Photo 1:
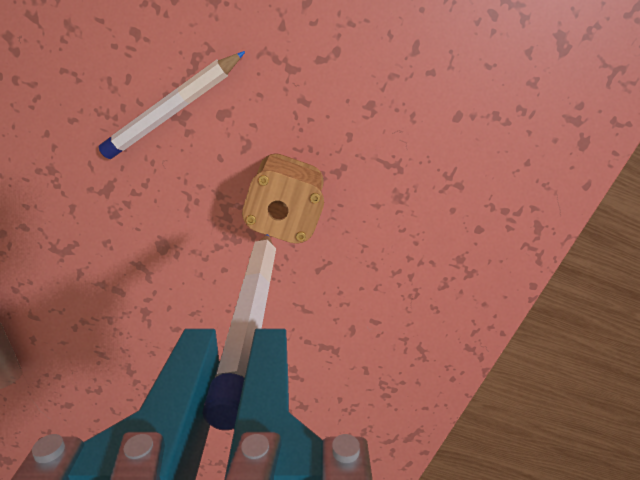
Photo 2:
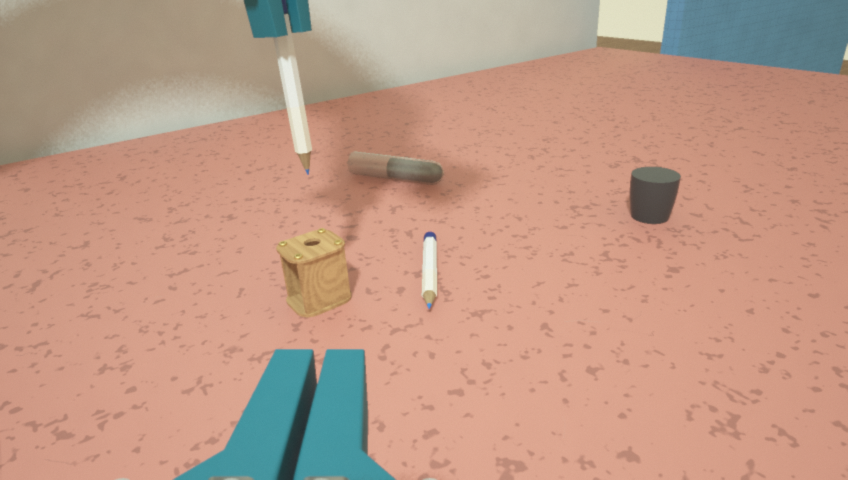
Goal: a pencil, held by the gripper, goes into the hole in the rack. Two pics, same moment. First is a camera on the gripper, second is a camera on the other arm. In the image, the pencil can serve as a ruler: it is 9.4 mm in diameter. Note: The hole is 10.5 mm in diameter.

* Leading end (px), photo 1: (267, 235)
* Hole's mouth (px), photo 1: (277, 210)
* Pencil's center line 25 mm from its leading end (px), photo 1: (260, 264)
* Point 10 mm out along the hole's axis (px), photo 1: (276, 217)
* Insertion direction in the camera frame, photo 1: [0.00, -0.39, 0.92]
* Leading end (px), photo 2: (308, 174)
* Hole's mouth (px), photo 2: (312, 242)
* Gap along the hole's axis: 44 mm
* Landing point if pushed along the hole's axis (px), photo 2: (318, 243)
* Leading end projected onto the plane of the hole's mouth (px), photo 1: (277, 200)
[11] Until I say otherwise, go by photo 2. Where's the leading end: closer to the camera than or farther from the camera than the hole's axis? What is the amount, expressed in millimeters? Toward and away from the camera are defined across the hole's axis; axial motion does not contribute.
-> 4 mm closer
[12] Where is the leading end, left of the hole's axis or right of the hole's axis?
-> Right
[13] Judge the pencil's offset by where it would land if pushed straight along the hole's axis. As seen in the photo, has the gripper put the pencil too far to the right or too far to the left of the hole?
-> It has put it too far to the right.
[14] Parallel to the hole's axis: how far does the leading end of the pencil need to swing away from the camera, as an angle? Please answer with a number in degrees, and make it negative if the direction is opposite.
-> +1
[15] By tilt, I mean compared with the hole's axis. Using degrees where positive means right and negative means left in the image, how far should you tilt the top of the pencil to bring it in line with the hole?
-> 2°
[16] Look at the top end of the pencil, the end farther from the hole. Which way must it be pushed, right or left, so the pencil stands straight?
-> Right
